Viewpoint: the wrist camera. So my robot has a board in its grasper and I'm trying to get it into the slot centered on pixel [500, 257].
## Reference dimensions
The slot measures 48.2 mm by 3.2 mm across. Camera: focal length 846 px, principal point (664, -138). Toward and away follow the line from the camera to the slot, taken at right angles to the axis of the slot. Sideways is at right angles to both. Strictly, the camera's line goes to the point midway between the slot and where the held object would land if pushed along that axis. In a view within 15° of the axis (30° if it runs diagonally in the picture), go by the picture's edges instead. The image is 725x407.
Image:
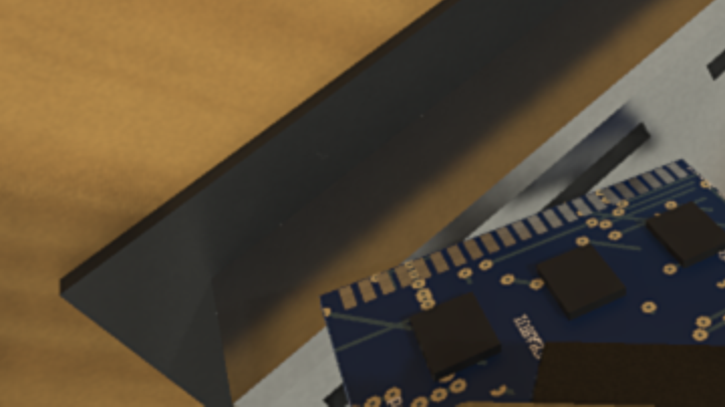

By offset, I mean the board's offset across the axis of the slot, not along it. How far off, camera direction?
4.4 mm too close to the camera.

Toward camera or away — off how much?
4.4 mm toward the camera.

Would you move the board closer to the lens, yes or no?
No

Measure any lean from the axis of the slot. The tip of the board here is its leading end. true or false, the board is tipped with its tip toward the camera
false

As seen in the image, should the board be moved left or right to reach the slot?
Left

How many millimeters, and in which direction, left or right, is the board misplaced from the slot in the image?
4.0 mm, right

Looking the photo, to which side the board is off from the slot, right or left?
Right

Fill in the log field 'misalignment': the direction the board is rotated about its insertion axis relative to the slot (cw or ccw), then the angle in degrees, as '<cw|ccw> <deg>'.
cw 26.3

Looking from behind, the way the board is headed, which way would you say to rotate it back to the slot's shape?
Counterclockwise.

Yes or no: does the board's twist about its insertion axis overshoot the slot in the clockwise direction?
Yes
